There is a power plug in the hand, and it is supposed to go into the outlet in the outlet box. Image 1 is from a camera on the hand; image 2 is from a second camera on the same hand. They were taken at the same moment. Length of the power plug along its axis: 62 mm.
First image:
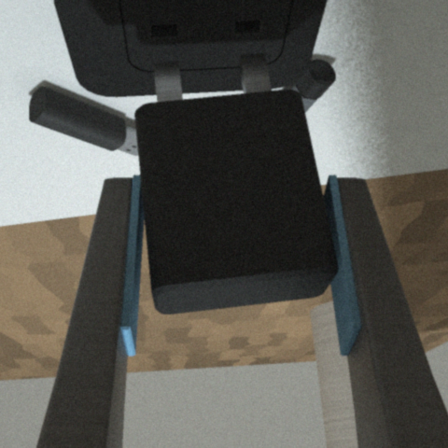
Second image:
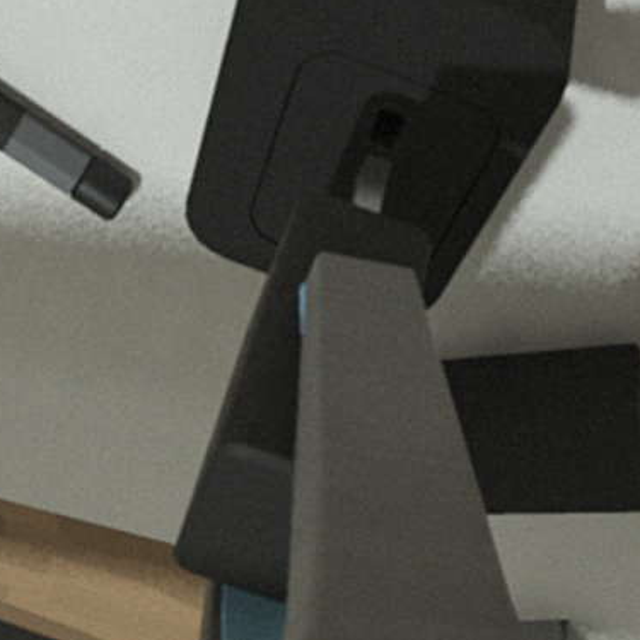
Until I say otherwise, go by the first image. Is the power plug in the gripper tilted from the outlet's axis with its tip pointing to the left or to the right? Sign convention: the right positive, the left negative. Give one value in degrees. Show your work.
Tip at x=208, y=62
50 mm back along its center line: x=236, y=244
If it were straight, that would be at x=224, y=245
The difference has a component of 12.2 px to the right
At about 4.44 px/mm, that's 12.2 / 4.44 = 2.7 mm
Its back end leans asin(2.7 / 50) = 3° that way, so its tip points to the left
So: -3
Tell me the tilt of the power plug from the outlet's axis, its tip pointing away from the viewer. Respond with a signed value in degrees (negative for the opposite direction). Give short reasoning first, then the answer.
If it were straight, the power plug would be seen about 54° from end-on
It's seen about 54° from end-on
Its back end leans 54 - 54 = 0°
So: 0
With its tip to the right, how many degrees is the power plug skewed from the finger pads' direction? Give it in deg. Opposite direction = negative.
-7
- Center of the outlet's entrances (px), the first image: x=206, y=29
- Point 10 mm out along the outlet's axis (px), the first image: x=209, y=61
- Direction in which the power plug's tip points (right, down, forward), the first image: [-0.12, -0.92, 0.38]
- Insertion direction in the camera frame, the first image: [-0.07, -0.93, 0.37]
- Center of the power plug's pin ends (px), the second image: x=352, y=217
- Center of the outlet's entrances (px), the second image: x=364, y=180
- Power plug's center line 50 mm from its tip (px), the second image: x=282, y=465
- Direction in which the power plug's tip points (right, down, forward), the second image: [0.25, -0.82, 0.52]
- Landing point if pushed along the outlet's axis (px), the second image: x=363, y=179
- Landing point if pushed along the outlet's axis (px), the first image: x=205, y=30
